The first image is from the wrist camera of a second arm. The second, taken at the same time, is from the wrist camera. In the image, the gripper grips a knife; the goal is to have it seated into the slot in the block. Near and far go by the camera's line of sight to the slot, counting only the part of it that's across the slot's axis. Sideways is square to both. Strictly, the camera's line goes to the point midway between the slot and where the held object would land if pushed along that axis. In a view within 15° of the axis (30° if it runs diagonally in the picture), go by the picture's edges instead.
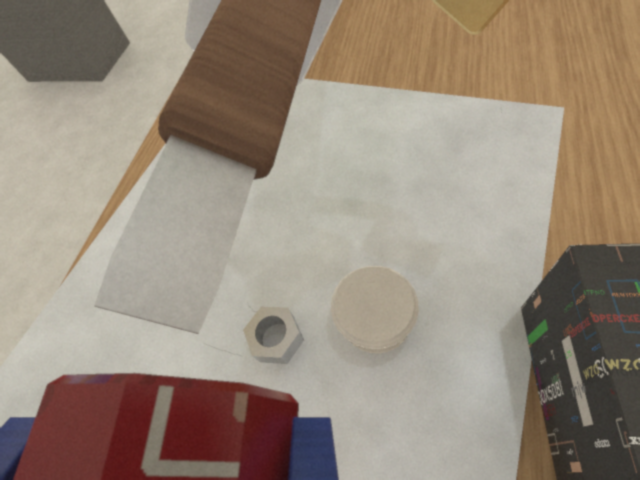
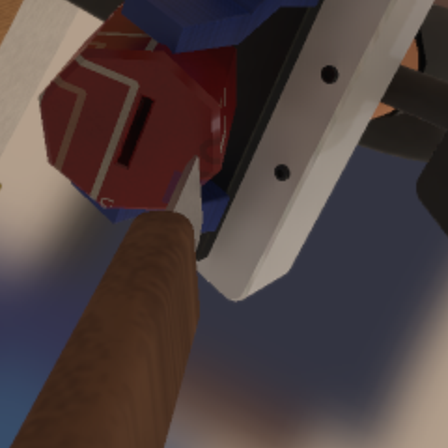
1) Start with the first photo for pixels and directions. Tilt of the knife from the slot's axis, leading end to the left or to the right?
left

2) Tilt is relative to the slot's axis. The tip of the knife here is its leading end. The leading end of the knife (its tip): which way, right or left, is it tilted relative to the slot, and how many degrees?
Left, 7°

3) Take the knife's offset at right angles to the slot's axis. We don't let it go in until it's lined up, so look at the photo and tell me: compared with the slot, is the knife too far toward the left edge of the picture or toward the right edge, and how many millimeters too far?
Toward the left edge, 9.0 mm

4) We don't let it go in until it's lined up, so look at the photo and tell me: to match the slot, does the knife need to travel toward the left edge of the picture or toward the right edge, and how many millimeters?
Toward the right edge, 9.0 mm

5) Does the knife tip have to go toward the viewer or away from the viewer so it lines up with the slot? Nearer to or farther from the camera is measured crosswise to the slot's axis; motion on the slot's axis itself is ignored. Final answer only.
away

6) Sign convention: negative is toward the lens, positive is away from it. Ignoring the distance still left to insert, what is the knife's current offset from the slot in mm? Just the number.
-15.2

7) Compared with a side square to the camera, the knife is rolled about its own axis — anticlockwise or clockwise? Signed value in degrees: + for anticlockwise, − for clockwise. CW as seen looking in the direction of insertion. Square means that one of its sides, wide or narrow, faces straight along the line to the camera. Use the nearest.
-3

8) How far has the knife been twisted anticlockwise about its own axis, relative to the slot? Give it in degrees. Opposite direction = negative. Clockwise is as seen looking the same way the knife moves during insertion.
26
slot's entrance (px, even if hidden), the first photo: (190, 389)
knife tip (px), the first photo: (148, 320)
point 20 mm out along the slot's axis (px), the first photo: (209, 287)
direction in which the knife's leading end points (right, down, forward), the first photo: [-0.16, 0.85, -0.50]
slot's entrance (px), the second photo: (134, 133)
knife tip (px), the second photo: (198, 188)
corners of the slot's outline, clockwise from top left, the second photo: (141, 96), (152, 101), (126, 167), (116, 163)
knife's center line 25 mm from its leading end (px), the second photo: (178, 241)
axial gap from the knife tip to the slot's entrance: 8.0 mm
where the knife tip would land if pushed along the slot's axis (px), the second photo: (203, 170)
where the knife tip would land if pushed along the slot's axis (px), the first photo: (134, 374)
